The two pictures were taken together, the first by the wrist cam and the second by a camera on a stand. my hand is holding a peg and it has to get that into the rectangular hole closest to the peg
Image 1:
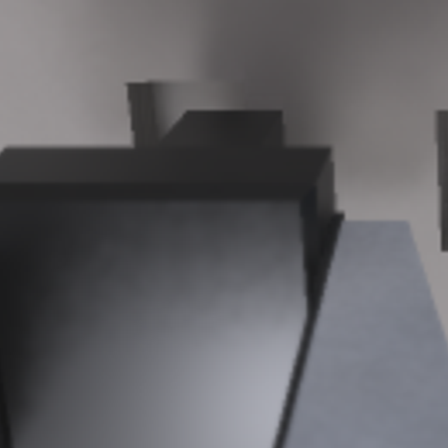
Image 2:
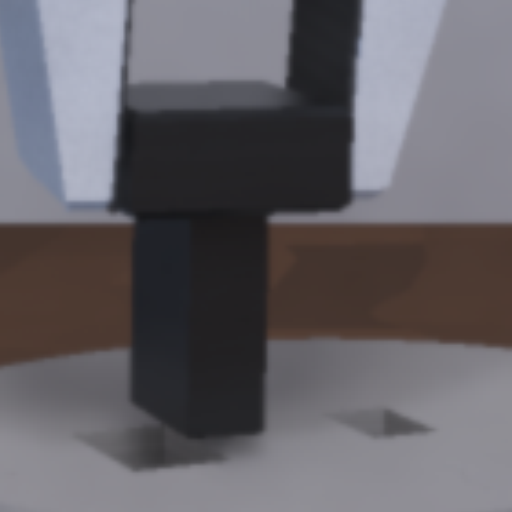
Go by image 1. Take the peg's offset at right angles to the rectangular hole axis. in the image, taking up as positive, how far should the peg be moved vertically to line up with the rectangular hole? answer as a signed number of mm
+0.8 mm
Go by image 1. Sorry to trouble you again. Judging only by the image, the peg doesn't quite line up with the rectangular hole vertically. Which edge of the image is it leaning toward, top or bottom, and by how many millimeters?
Bottom, 0.8 mm
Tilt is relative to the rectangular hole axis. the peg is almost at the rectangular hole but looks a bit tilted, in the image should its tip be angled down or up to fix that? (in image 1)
its tip should be angled down.
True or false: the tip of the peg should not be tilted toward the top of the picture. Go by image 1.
True
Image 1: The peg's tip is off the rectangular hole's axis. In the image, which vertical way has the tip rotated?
Up
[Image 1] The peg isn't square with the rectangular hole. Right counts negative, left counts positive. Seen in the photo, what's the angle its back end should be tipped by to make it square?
2°
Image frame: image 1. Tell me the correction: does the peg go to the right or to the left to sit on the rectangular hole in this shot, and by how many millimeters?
To the left, 4.9 millimeters
